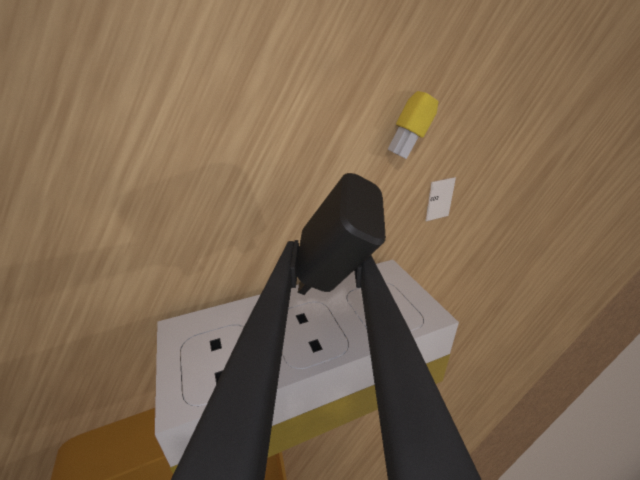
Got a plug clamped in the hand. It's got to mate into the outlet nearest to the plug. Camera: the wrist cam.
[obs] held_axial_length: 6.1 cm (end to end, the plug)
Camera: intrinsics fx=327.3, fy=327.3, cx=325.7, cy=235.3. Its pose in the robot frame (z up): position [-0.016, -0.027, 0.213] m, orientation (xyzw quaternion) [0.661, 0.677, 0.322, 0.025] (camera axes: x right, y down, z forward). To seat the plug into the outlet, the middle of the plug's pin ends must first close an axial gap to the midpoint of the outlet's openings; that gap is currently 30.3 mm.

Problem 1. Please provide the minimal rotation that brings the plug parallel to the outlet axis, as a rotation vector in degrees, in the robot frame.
[4, -27, 21]
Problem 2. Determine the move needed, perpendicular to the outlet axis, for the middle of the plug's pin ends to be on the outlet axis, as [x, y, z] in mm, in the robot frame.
[0.5, -3.4, 14.4]
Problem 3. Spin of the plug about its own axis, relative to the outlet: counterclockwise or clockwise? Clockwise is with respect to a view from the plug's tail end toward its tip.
Clockwise
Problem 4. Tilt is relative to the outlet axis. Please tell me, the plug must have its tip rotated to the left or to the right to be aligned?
To the right.
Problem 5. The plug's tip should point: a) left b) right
b
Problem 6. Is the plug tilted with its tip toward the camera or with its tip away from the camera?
It's tilted 21° with its tip away from the camera.
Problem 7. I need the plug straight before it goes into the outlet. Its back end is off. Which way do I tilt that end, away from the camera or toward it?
Away from the camera.
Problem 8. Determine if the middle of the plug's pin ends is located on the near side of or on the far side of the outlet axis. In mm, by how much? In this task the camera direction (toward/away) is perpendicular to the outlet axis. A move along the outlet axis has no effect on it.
Far side, 15 mm
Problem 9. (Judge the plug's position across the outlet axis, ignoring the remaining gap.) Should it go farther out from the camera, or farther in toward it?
Farther in toward the camera, 15 mm.
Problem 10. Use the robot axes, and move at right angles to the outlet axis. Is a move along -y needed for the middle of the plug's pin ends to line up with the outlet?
Yes
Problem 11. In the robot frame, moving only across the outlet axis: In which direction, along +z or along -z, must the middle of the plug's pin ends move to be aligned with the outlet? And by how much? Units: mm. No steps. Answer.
+z, 14 mm
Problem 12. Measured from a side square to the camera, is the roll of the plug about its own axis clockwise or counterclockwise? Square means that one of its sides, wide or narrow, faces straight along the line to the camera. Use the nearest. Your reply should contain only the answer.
Counterclockwise
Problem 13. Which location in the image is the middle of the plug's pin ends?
(303, 273)
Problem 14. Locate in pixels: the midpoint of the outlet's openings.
(308, 331)
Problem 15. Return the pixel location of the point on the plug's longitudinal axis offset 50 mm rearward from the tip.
(352, 218)
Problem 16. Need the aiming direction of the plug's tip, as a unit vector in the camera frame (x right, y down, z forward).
[-0.49, 0.57, 0.66]
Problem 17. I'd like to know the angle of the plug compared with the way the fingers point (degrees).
74°
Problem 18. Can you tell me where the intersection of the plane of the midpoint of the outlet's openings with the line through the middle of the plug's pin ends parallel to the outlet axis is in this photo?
(305, 313)
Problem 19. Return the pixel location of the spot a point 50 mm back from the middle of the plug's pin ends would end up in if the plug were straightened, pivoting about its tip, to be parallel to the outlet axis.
(300, 189)
